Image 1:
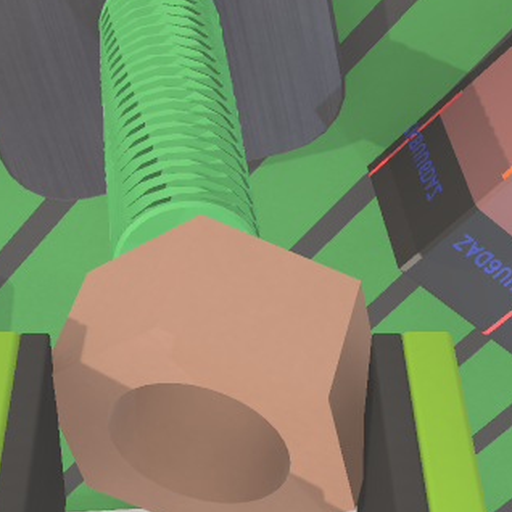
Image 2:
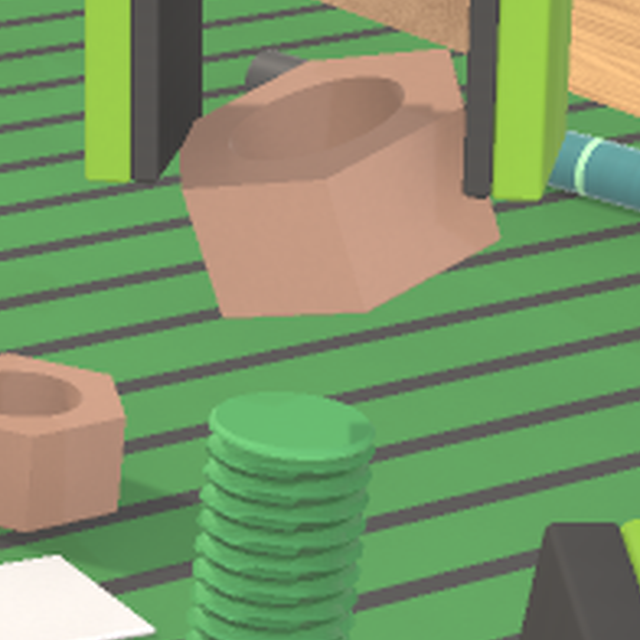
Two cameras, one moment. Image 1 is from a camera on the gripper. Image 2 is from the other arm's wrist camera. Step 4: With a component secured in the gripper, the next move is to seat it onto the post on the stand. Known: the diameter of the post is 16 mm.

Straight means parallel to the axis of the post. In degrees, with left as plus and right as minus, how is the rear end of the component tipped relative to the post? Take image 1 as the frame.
+21°
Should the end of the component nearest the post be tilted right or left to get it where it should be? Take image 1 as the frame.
left
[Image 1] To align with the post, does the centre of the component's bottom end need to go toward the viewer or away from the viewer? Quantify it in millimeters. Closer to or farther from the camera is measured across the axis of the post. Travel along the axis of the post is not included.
away, 3.9 mm
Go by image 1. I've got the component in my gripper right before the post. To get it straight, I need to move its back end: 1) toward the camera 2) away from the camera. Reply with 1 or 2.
1
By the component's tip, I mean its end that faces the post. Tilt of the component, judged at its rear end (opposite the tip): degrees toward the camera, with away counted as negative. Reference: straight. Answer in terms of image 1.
-7°
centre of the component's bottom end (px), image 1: [237, 331]
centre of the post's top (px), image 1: [188, 265]
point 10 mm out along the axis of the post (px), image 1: [195, 327]
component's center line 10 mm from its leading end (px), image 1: [209, 414]
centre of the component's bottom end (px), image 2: [355, 249]
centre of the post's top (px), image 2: [292, 420]
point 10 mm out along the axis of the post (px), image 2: [303, 320]
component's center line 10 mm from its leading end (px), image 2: [326, 153]
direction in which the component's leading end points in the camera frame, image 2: [0.36, 0.84, 0.41]
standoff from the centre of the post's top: 16.1 mm
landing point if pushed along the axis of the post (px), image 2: [336, 409]
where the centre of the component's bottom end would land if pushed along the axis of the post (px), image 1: [221, 229]
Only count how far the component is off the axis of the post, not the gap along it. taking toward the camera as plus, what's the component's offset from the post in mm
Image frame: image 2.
-3.8 mm
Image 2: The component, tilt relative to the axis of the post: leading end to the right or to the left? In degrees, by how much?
right, 21°
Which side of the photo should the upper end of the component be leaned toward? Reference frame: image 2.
The right.
